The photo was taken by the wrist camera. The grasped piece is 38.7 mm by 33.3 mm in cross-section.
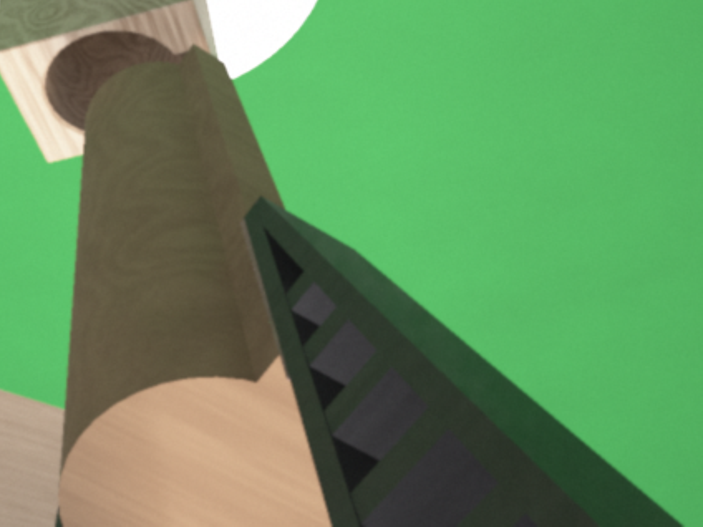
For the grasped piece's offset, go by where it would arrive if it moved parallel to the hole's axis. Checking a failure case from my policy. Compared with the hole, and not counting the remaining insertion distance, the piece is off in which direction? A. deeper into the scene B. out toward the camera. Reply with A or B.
A

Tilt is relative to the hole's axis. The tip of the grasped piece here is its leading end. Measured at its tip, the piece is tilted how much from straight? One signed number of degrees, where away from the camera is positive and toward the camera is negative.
+20.1°

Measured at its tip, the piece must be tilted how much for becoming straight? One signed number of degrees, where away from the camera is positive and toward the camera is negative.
-20.1°

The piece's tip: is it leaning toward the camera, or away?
away

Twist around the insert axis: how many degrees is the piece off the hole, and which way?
40.2°, counterclockwise

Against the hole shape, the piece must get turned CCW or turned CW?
CW

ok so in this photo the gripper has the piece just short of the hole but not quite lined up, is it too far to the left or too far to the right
too far to the right
